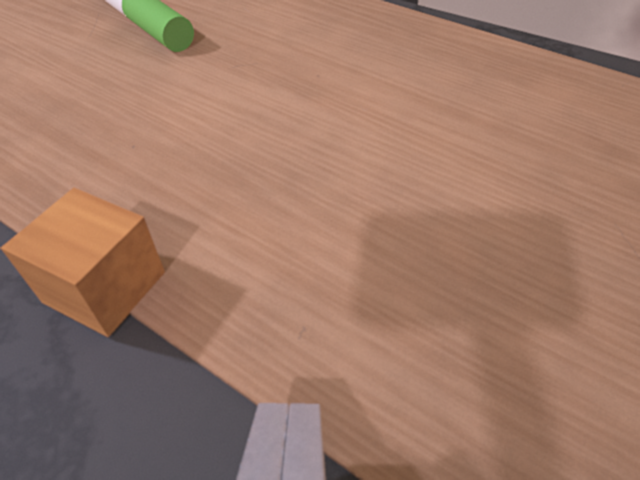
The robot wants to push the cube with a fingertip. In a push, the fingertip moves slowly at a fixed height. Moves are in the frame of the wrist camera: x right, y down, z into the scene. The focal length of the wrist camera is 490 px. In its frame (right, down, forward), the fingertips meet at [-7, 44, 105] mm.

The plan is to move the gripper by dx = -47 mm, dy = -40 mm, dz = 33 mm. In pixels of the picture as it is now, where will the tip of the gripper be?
[129, 253]

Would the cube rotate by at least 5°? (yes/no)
yes
